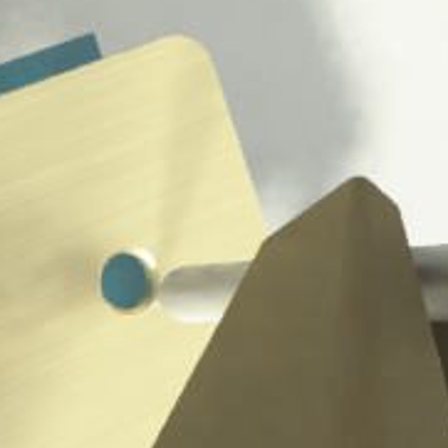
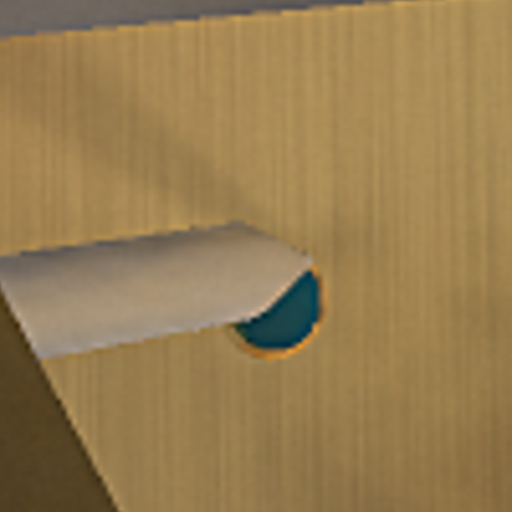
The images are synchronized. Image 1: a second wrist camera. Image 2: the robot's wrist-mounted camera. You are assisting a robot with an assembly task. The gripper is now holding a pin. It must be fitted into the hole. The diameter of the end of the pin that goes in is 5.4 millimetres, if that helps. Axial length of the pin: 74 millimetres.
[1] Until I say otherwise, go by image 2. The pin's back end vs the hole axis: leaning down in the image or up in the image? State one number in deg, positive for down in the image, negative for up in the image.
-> +7.0

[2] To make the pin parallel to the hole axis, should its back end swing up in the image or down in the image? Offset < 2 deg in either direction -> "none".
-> Up

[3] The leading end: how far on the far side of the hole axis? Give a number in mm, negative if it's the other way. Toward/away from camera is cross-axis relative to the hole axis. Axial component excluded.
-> -2.2

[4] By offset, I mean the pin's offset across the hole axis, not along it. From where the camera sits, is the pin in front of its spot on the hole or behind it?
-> in front

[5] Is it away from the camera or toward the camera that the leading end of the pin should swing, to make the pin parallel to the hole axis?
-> Away

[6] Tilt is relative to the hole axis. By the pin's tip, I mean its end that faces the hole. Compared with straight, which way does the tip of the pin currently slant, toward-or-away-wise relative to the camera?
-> Toward the camera
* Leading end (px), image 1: (157, 295)
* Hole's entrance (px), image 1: (129, 281)
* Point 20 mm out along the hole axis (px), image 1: (234, 288)
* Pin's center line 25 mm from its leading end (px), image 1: (259, 290)
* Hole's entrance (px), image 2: (270, 301)
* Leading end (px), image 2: (307, 260)
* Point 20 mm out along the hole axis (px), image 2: (119, 291)
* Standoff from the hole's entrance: 0.2 mm
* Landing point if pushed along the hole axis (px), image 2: (309, 260)
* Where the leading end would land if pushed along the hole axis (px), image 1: (156, 294)

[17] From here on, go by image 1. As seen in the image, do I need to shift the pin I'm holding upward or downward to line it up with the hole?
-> upward

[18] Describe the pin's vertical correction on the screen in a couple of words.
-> Move it up
